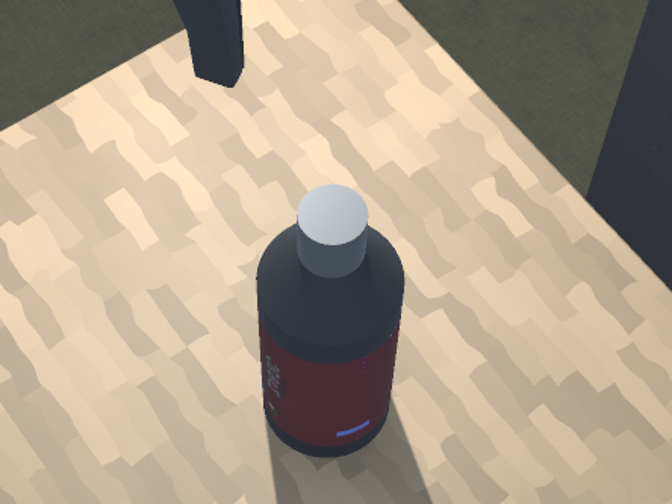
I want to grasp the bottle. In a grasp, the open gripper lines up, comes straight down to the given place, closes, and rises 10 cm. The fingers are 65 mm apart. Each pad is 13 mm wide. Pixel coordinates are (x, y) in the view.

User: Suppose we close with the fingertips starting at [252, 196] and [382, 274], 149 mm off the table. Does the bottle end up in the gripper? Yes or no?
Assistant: Yes
